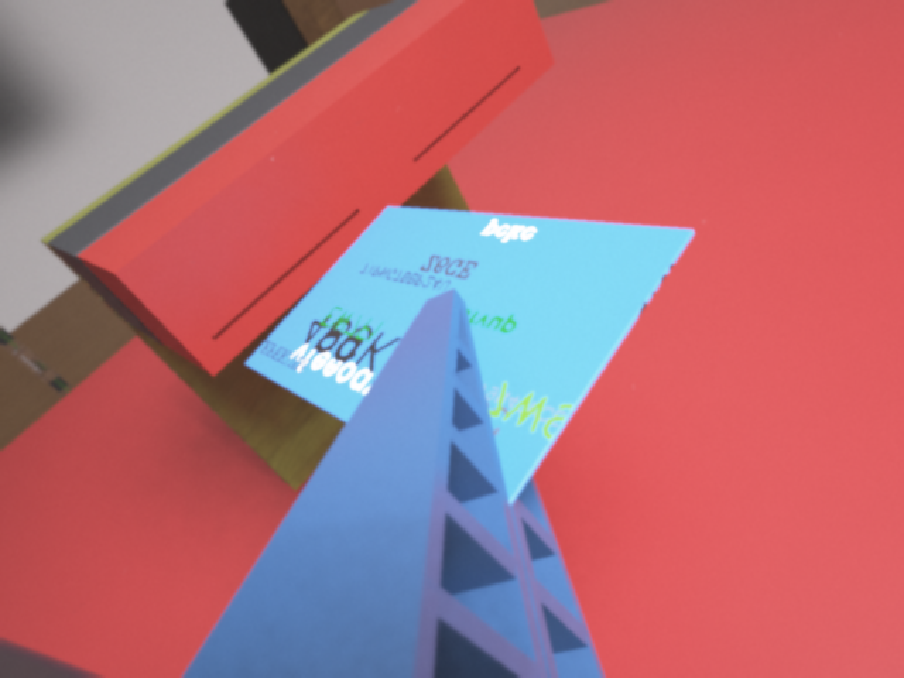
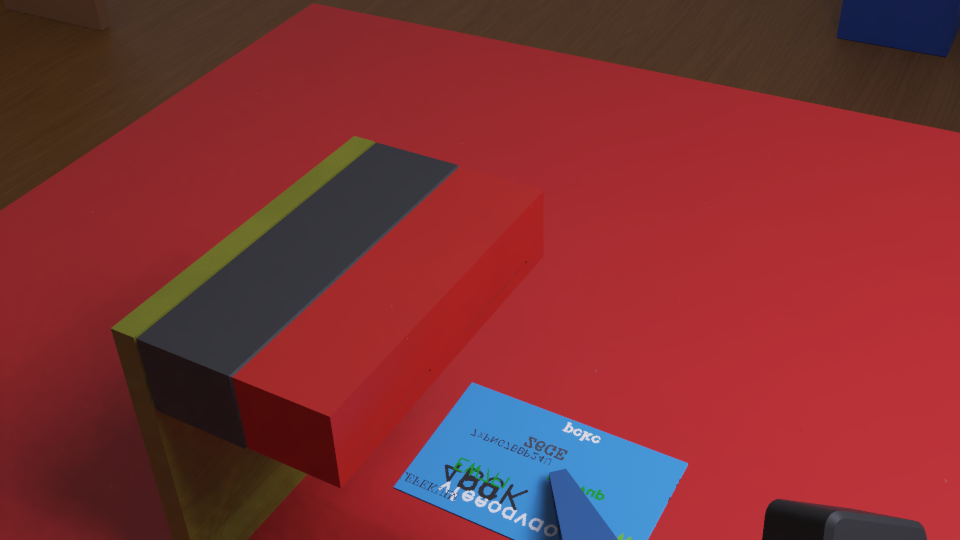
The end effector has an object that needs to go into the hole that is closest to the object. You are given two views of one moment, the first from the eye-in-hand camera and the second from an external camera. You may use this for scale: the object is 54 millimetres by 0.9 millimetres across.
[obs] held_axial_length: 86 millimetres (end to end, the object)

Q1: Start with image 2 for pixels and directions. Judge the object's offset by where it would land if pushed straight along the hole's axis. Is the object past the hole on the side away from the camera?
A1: No

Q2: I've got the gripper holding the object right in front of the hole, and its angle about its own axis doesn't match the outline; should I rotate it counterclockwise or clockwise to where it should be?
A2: Rotate it 6° clockwise.

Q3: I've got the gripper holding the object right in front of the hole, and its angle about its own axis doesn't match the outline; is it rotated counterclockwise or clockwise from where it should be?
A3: It's rotated 6° counterclockwise from where it should be.

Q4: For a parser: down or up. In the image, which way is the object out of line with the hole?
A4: down

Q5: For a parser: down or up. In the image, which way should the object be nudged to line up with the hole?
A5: up

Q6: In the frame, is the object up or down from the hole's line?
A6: It's down from the line in the frame.
